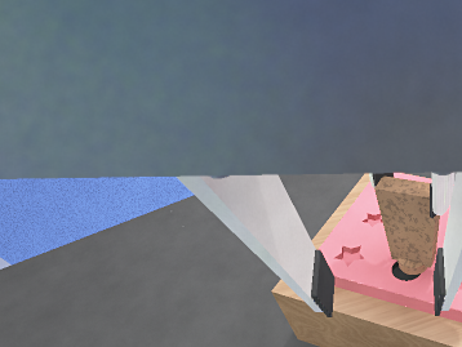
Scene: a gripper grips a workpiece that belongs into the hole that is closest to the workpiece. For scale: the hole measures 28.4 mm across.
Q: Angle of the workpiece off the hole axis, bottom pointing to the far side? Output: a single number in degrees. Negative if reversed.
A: 1
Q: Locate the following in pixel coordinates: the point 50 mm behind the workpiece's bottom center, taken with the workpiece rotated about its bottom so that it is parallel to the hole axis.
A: (414, 219)
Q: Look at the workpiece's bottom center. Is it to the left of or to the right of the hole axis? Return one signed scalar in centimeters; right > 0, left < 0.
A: 0.68
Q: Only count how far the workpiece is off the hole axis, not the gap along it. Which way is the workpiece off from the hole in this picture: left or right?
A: right
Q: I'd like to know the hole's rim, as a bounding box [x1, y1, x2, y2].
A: [391, 258, 421, 280]
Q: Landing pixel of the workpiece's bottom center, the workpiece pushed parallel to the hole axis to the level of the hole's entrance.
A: (413, 268)
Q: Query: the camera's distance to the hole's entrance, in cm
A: 29.9 cm
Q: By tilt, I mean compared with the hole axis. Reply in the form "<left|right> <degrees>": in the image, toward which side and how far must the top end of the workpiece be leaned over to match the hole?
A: right 3
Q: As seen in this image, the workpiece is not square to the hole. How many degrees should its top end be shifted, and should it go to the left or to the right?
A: 3 degrees, to the right
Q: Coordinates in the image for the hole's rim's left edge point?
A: (391, 269)
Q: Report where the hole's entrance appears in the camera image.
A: (406, 269)
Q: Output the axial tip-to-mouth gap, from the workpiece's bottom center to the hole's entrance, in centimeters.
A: 0.59 cm
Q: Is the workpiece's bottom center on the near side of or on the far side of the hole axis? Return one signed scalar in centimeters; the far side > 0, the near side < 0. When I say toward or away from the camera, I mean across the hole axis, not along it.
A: 0.11
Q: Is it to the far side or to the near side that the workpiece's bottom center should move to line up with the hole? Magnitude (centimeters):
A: Near side, 0.11 cm
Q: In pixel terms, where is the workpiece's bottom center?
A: (413, 263)
